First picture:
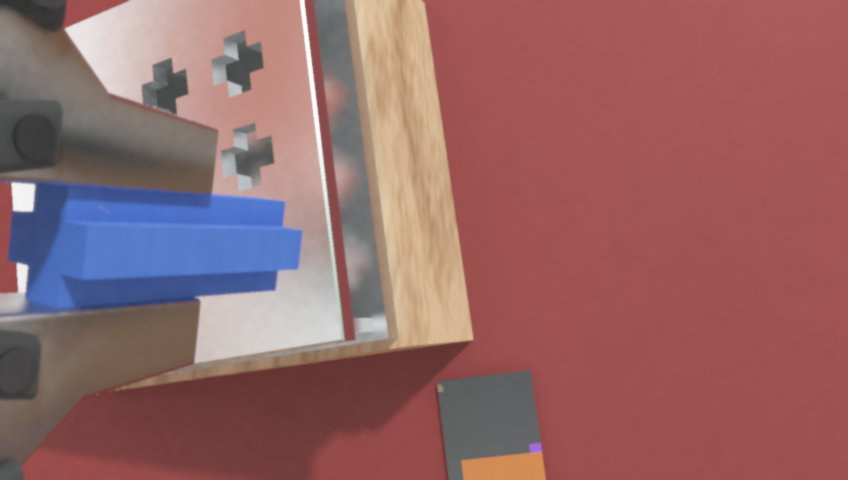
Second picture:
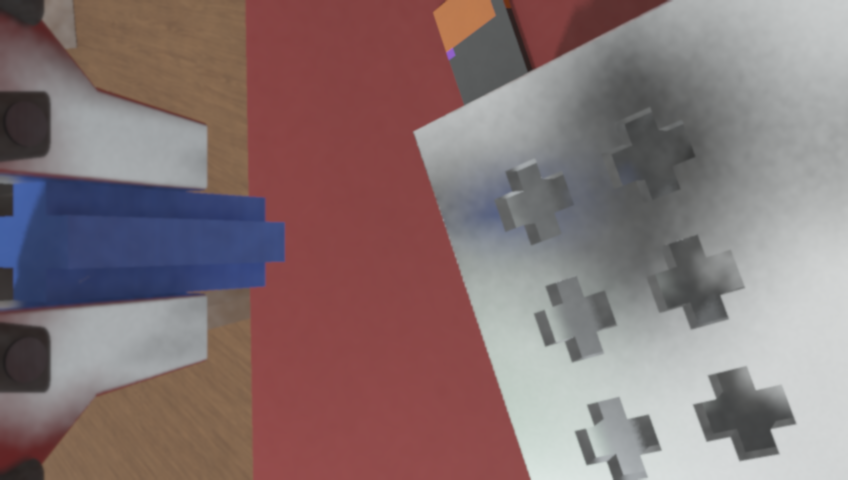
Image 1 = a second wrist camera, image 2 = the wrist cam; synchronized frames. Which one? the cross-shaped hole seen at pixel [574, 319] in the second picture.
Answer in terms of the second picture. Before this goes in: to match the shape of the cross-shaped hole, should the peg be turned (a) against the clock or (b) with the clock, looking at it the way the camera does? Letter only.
a
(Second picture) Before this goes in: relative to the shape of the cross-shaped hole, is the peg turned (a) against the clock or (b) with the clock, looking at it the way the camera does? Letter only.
b
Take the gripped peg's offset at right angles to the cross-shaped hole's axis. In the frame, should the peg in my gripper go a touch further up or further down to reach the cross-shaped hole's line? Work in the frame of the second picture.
down
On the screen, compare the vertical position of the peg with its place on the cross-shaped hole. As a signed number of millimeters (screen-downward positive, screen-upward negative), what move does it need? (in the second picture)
+24.1 mm
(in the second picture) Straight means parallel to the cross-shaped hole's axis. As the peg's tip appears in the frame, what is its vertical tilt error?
Tip tilted down
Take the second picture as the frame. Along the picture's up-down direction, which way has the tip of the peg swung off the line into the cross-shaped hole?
Downward
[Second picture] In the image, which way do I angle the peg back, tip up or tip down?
Tip up
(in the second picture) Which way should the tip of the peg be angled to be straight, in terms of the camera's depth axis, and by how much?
Toward the camera, 4°
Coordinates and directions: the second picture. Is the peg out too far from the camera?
Yes
